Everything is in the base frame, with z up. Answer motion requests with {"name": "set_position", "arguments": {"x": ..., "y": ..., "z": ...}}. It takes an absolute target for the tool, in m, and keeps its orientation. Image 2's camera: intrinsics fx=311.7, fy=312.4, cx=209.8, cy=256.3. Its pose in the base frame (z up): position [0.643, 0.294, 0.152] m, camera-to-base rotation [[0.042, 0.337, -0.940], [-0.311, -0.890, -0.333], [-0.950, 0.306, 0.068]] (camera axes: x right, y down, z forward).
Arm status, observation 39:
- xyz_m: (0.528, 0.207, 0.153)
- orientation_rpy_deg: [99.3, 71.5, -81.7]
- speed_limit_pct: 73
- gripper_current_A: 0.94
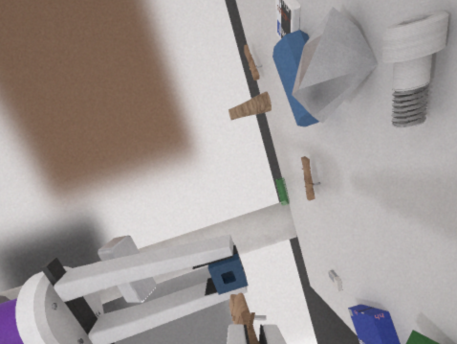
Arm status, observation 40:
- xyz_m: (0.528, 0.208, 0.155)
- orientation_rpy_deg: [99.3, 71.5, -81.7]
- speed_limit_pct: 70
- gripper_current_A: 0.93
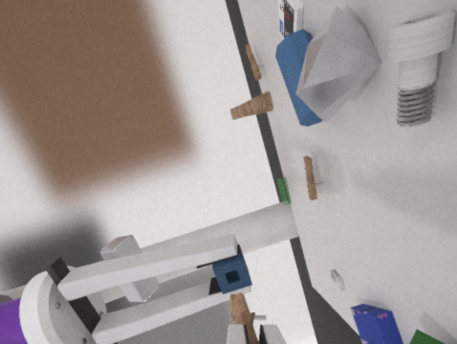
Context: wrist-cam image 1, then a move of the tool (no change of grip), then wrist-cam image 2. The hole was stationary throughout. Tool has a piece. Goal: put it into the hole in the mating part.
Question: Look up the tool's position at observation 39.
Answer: (0.528, 0.207, 0.153)
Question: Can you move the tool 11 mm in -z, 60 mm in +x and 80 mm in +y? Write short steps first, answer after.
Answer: Now at (0.528, 0.208, 0.155)
Move by (0.060, 0.080, -0.011)
x: 0.528 + 0.060 = 0.588
y: 0.208 + 0.080 = 0.288
z: 0.155 - 0.011 = 0.144
=> {"name": "set_position", "arguments": {"x": 0.588, "y": 0.288, "z": 0.144}}
